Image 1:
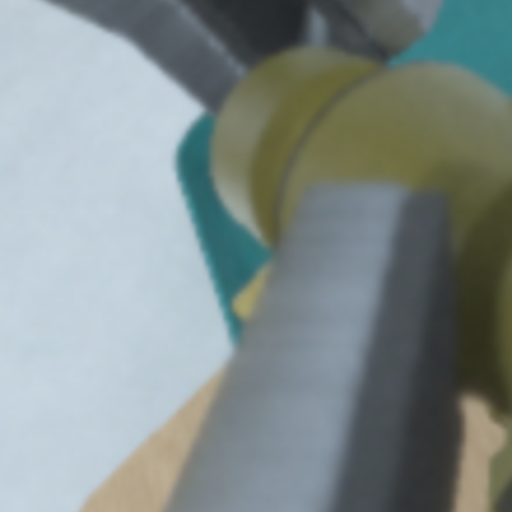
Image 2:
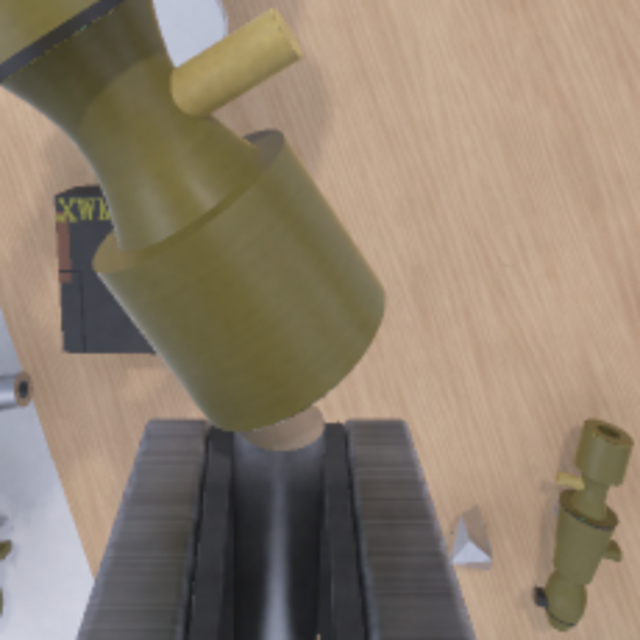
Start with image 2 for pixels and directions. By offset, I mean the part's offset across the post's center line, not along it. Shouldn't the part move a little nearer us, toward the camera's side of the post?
No
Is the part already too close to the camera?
Yes
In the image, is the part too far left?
No
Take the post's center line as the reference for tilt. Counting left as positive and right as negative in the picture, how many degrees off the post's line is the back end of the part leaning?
33°
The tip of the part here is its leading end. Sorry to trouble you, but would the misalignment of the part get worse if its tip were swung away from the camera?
Yes
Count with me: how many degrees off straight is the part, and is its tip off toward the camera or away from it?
4 degrees, away from the camera.
